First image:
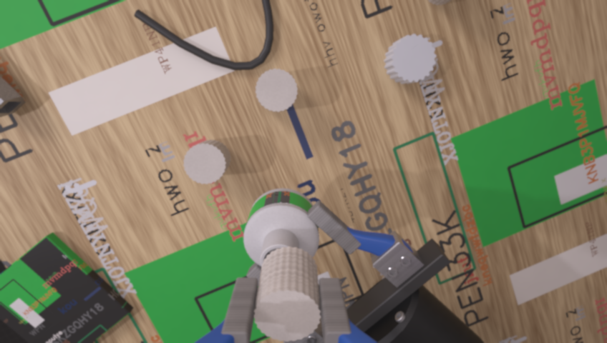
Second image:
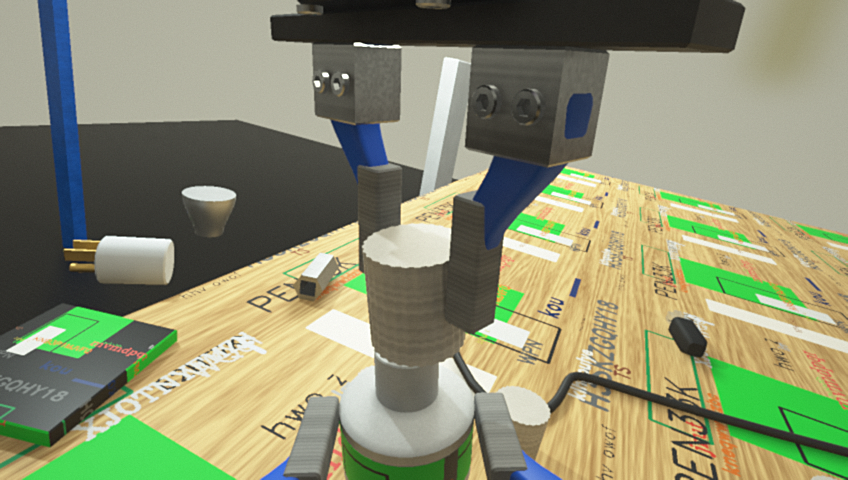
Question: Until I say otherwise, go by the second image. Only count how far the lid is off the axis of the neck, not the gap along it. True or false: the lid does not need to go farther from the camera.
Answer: False
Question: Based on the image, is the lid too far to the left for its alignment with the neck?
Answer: No
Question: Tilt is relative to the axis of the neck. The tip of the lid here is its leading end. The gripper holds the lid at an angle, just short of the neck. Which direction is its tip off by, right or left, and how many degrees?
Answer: Right, 2 degrees
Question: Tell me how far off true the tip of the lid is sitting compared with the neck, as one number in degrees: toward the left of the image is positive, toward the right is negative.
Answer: -2°
